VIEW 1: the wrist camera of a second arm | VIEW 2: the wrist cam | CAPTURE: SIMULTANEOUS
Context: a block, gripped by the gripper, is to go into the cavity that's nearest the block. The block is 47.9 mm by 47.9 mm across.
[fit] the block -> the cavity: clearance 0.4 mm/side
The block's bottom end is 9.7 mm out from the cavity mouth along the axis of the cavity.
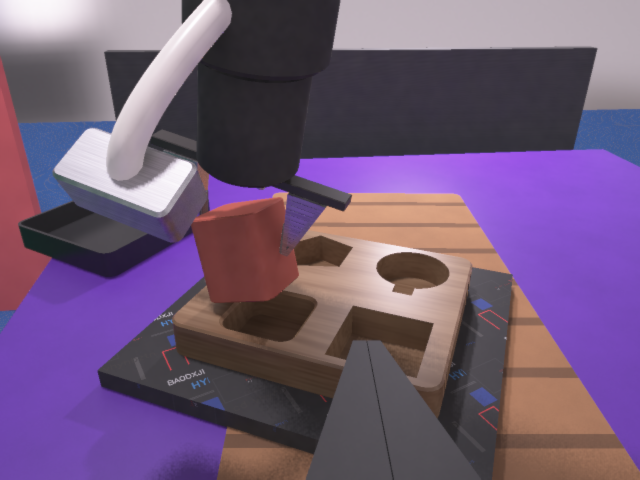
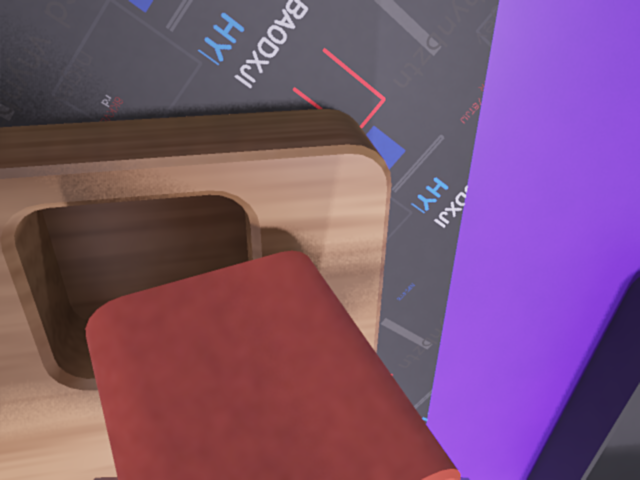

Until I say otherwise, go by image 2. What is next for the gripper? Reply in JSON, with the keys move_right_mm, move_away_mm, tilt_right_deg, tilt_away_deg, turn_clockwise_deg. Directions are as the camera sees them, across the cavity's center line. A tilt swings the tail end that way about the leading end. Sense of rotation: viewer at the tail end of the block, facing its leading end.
{"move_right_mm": -14.4, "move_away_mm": -6.3, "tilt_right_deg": -16, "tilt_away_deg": -6, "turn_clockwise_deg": 0}
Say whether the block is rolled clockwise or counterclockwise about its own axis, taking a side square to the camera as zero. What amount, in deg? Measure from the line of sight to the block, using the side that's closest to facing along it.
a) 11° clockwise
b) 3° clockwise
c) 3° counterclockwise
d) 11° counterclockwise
a
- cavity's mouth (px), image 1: (269, 311)
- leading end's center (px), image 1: (256, 288)
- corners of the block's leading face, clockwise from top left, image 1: (208, 303), (244, 277), (301, 274), (270, 301)
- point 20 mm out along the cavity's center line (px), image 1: (268, 285)
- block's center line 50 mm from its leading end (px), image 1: (239, 215)
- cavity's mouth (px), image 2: (148, 299)
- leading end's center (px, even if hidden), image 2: (212, 347)
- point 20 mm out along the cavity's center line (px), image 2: (142, 361)
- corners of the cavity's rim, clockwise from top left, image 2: (0, 216), (249, 195), (260, 362), (60, 389)
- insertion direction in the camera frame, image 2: [-0.20, -0.53, 0.83]
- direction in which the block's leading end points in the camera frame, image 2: [-0.44, -0.59, 0.67]
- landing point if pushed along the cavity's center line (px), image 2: (211, 319)
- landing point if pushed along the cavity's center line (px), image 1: (256, 300)
